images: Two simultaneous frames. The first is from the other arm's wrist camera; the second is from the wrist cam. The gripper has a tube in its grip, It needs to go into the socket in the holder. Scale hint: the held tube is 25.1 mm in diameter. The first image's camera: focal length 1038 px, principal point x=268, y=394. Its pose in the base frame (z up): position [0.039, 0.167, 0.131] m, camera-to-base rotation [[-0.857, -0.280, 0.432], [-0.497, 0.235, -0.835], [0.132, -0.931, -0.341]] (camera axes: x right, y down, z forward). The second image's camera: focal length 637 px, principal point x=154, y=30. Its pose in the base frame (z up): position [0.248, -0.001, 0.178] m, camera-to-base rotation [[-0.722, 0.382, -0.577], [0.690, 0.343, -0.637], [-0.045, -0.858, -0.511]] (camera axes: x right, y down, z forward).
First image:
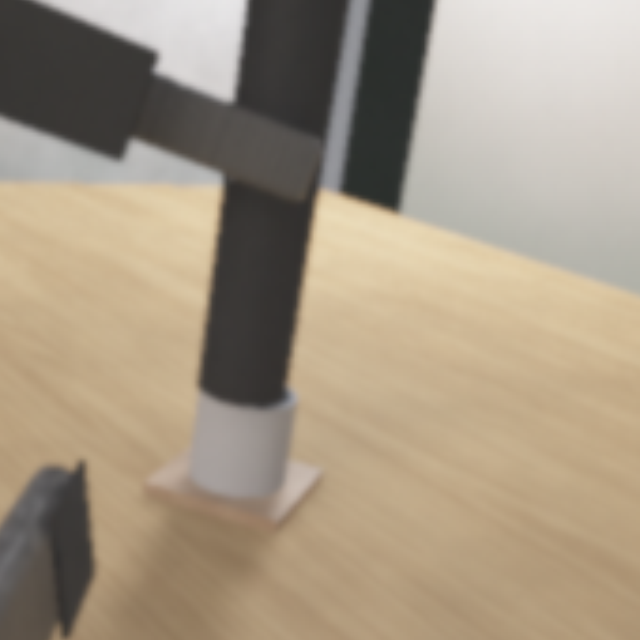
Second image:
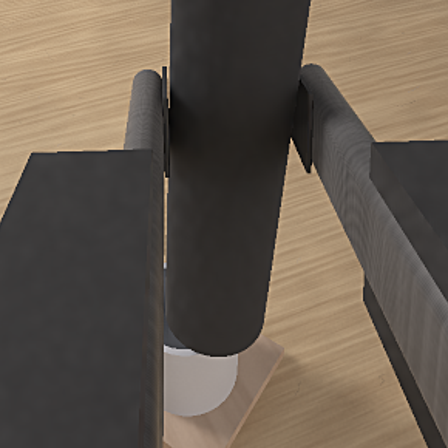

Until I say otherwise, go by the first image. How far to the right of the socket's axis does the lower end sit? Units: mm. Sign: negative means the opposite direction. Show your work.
Lower end at x=241, y=388, socket at x=248, y=390
Gap along the axis ≈ 3.6 mm
Pushed straight in, it lands at x=240, y=400
Its miss has a component of 7.4 px to the left
Scale that way ≈ 3.55 px/mm
Offset = 7.4 / 3.55 = 2.1 mm
Answer: -2.1

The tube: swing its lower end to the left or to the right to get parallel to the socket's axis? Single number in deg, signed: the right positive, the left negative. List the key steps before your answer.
Lower end at x=241, y=388
50 mm back along its center line: x=267, y=211
If it were straight, that would be at x=265, y=209
The difference has a component of 2.5 px to the right
At about 3.86 px/mm, that's 2.5 / 3.86 = 0.6 mm
Its back end leans asin(0.6 / 50) = 1° that way, so its lower end points to the left
Answer: 1

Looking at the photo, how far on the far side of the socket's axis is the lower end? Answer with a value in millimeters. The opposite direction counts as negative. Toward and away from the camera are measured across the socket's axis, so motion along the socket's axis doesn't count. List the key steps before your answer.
The first image: lower end at x=241, y=388, socket at x=248, y=390
The second image: lower end at x=214, y=310, socket at x=184, y=304
Let g be the gap along the axis, d the offset away from the first image's camera, and s the offset to the right in the first image
s ≈ -2.1 mm
In the first image it looks 0.5 mm out along the axis: 0.94 g + 0.34 d = 0.5
In the second image it looks 7.5 mm across the axis (right is positive): -0.96 d + 0.29 s = 7.5
Solving: g = 3.6 mm, d = -8.4 mm
Answer: -8.4

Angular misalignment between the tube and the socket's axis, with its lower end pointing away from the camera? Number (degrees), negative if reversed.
3

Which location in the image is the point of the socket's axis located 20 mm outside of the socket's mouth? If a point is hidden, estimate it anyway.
x=257, y=324

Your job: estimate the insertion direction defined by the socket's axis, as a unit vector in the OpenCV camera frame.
[-0.13, 0.93, 0.34]

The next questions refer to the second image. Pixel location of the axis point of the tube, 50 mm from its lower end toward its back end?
x=226, y=161

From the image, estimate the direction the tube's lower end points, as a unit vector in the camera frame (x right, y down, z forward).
[0.00, 0.86, 0.51]

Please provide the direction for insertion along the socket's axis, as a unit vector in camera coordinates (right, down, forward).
[0.05, 0.86, 0.51]

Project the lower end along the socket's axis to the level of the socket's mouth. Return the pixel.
x=214, y=318

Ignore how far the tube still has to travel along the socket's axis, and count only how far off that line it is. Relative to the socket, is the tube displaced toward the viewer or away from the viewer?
Toward the viewer
